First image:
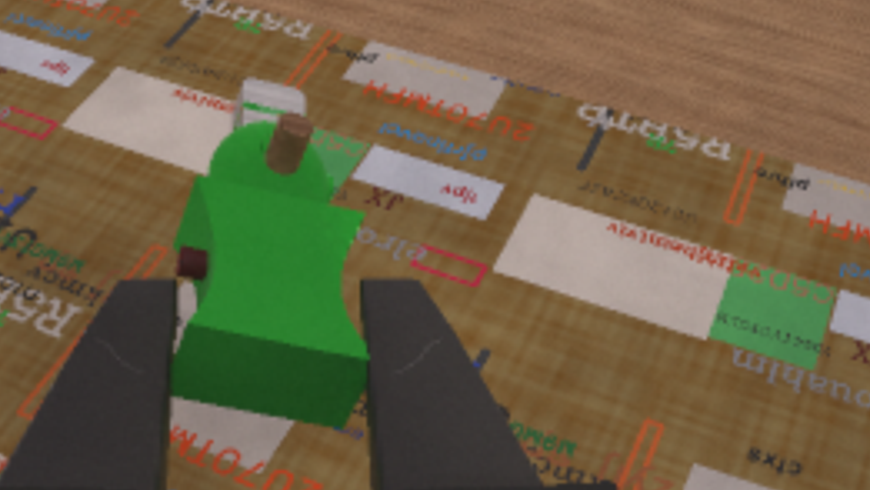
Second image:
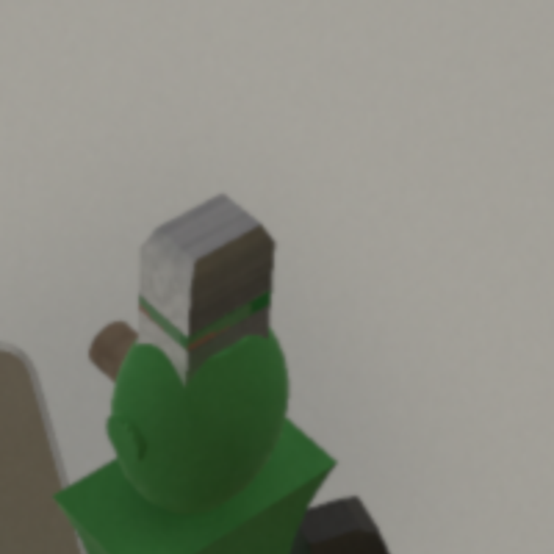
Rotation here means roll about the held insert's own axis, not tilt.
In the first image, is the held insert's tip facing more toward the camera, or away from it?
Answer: Away
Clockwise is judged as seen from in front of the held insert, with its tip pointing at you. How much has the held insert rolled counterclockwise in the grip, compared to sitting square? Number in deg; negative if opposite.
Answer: 17
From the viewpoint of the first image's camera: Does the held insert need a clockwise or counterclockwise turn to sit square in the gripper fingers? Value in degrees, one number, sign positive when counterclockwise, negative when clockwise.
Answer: 17
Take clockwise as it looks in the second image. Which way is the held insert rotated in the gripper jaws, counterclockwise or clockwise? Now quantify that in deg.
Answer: Counterclockwise, 17 degrees
